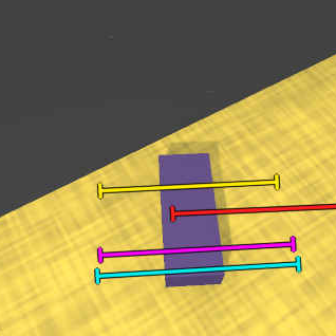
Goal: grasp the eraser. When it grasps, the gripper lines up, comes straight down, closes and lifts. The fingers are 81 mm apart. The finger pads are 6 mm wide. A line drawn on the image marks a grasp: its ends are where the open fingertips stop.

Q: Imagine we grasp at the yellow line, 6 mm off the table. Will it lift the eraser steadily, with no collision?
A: Yes.
